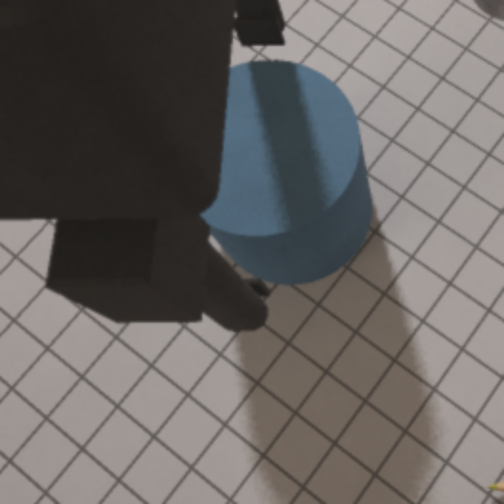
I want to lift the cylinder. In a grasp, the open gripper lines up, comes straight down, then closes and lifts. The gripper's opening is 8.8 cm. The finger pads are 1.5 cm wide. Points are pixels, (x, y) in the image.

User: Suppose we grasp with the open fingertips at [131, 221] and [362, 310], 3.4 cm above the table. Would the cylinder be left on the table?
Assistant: Yes
